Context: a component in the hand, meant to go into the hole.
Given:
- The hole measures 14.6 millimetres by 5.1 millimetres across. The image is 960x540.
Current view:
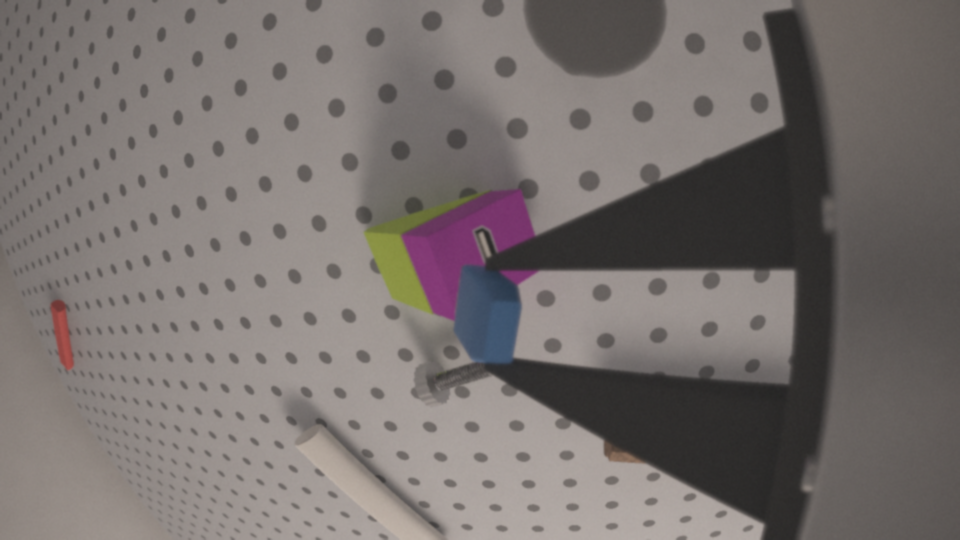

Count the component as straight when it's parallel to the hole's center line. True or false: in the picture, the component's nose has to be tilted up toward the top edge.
False
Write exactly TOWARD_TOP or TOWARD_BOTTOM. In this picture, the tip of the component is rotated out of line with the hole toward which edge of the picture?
TOWARD_TOP
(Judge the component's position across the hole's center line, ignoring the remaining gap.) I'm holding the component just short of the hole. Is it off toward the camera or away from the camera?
It's off toward the camera.
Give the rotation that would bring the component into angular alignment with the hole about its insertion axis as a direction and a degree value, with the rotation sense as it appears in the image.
anticlockwise 28 deg
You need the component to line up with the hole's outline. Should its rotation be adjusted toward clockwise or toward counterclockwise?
It should be adjusted toward counterclockwise.
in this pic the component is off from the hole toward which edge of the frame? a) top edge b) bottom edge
b
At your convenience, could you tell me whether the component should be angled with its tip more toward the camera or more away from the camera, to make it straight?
Toward
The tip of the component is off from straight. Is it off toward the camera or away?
away
